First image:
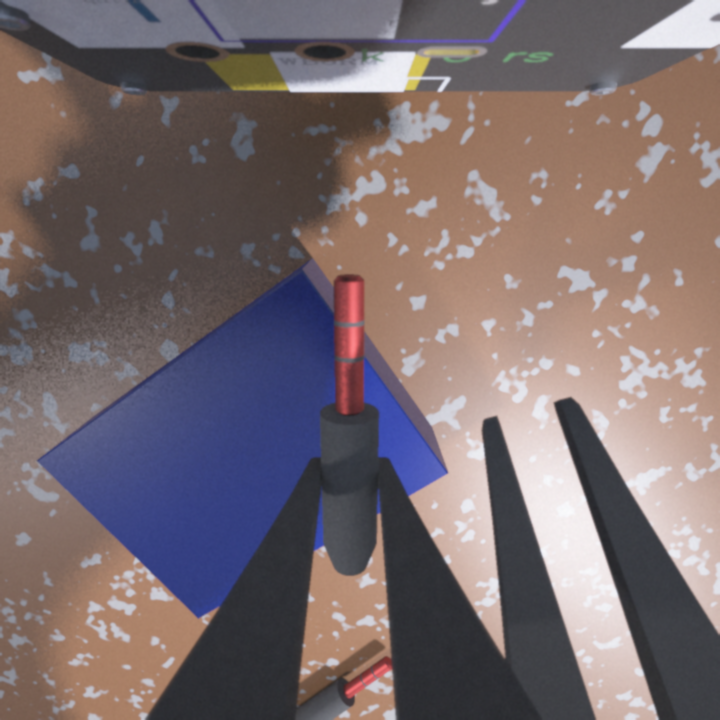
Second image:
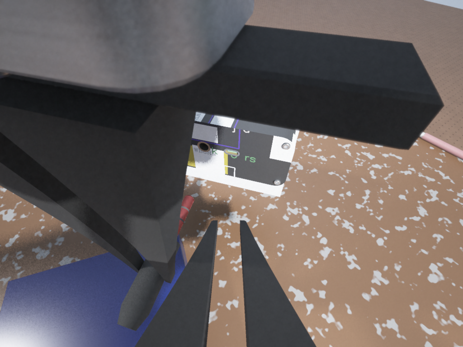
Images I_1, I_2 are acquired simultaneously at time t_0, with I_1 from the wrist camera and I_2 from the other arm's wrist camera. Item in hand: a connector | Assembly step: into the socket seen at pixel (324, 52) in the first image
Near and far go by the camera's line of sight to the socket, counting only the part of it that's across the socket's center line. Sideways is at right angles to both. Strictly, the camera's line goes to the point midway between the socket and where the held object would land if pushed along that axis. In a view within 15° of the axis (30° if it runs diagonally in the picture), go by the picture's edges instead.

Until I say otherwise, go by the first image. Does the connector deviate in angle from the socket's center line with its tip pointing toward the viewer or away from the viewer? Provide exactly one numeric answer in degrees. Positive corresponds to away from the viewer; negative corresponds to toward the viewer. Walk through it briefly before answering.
If it were straight, the connector would be seen about 97° from end-on
It's seen about 97° from end-on
Its back end leans 97 - 97 = 0°
=> 0
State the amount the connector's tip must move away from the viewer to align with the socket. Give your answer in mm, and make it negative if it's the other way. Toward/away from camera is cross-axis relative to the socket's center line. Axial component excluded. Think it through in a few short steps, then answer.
The first image: tip at [348, 275], socket at [324, 52]
The second image: tip at [190, 197], socket at [203, 146]
Let g be the gap along the axis, d the offset away from the first image's camera, and s the offset to the right in the first image
s ≈ 3.9 mm
In the first image it looks 37.3 mm out along the axis: 0.96 g + 0.27 d - 0.01 s = 37.3
In the second image it looks 31.8 mm out along the axis: 0.75 g + 0.62 d - 0.25 s = 31.8
Solving: g = 36.4 mm, d = 8.8 mm
=> -8.8
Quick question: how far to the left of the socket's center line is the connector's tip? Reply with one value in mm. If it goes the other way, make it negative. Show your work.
Tip at [348, 275], socket at [324, 52]
Gap along the axis ≈ 36.1 mm
Pushed straight in, it lands at [348, 69]
Its miss has a component of 23.0 px to the right
Scale that way ≈ 5.97 px/mm
Offset = 23.0 / 5.97 = 3.9 mm
=> -3.9
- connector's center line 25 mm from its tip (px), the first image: [349, 391]
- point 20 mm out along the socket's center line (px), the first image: [327, 187]
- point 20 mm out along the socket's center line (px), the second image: [192, 167]
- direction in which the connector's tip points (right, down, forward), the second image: [0.28, -0.73, 0.62]
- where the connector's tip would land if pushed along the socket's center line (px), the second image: [209, 157]
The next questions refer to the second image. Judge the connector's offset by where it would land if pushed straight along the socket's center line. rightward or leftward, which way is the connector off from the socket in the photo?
rightward
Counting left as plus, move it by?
6.9 mm
